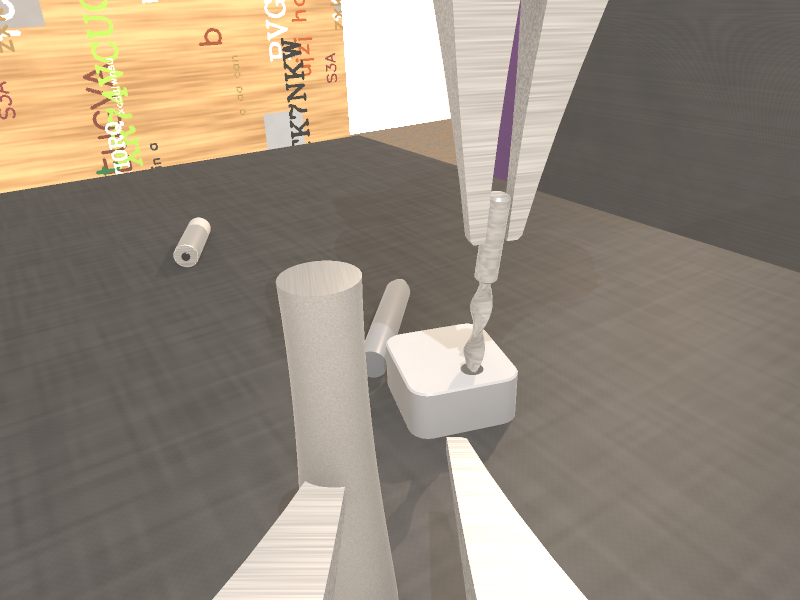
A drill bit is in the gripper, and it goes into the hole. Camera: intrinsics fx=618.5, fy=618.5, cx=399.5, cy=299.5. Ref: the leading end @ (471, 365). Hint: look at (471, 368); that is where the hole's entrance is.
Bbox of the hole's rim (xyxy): [460, 362, 483, 375]
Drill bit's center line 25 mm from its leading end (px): (480, 307)
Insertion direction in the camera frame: [0.03, 0.89, 0.45]
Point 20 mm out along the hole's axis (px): (473, 320)
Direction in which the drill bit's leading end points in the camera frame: [-0.06, 0.84, 0.53]
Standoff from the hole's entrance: 1.6 mm
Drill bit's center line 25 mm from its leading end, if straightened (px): (473, 304)
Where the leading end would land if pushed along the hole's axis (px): (471, 369)

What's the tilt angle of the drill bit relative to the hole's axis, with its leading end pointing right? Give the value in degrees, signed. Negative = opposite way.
-6

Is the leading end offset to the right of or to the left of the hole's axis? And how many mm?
Left, 0.1 mm

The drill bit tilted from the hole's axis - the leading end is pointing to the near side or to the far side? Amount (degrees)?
Far side, 5°

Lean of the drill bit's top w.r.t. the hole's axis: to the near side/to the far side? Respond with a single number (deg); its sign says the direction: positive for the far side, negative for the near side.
-5
